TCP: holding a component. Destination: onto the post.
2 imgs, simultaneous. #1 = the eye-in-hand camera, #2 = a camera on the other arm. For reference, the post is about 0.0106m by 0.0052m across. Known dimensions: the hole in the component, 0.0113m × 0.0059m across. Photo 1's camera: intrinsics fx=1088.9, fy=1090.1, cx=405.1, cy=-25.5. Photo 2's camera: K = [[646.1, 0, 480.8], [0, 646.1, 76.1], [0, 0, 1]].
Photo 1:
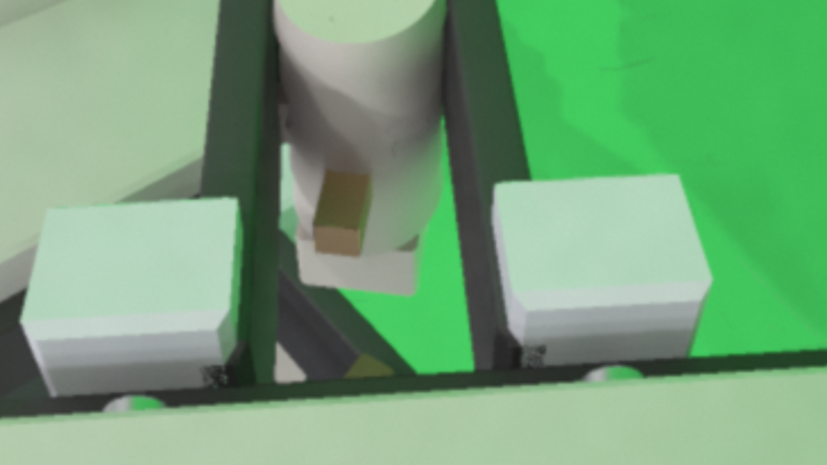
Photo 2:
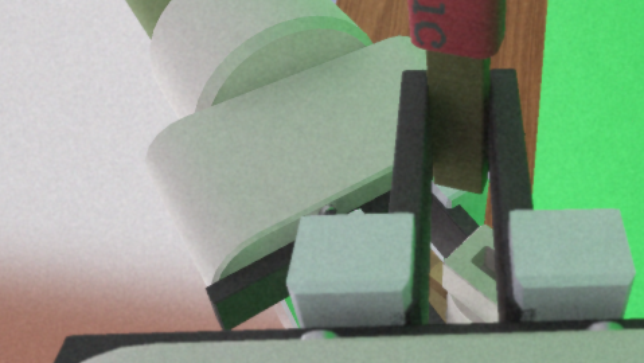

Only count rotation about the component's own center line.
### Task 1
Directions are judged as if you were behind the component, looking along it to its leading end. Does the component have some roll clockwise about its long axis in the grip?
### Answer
Yes
